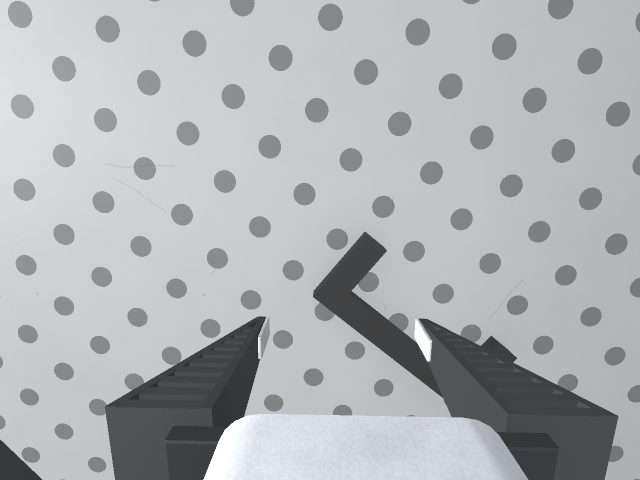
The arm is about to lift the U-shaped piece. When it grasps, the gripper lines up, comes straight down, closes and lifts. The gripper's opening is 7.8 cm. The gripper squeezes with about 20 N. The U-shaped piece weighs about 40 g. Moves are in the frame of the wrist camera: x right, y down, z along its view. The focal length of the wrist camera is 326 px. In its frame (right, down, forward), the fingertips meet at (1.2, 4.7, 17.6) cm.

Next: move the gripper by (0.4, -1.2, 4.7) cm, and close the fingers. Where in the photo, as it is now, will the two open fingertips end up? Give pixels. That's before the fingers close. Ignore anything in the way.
(285, 290) and (399, 292)

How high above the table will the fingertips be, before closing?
0.8 cm

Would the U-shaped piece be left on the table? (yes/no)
no
